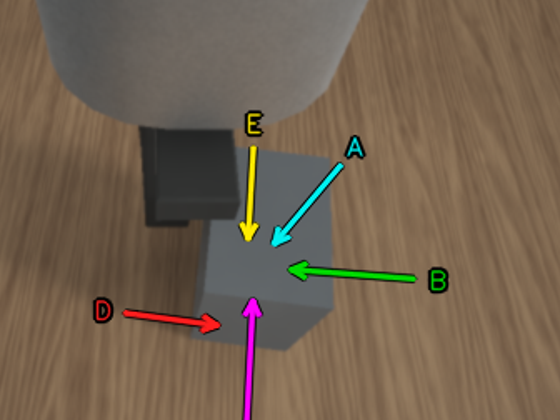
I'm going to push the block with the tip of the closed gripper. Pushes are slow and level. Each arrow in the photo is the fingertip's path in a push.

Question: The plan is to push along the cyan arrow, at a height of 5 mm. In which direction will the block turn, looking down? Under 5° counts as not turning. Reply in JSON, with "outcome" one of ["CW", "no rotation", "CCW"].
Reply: {"outcome": "no rotation"}
